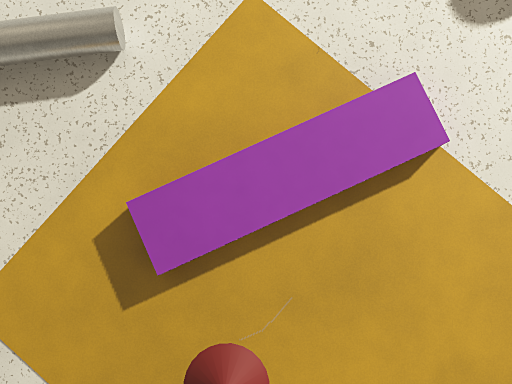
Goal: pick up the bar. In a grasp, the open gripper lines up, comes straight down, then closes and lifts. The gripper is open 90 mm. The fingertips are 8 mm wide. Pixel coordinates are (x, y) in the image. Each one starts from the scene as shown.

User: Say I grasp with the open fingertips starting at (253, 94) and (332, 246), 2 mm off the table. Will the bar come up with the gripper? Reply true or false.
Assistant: true

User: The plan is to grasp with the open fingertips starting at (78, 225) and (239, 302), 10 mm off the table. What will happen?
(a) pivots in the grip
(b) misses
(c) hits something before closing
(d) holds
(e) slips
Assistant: e

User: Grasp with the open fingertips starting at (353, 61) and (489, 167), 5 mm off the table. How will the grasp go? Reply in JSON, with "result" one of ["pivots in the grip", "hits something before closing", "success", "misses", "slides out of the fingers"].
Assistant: {"result": "slides out of the fingers"}

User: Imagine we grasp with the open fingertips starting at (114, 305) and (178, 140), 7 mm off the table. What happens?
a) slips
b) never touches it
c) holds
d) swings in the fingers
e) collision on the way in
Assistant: a

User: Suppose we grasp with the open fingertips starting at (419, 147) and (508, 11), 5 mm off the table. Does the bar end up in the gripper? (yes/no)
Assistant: no

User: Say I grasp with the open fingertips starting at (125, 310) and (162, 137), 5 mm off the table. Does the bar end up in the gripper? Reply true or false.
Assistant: false

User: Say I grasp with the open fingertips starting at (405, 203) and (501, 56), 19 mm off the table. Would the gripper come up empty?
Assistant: Yes.

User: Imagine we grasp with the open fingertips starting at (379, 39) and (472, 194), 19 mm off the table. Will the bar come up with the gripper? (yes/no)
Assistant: no
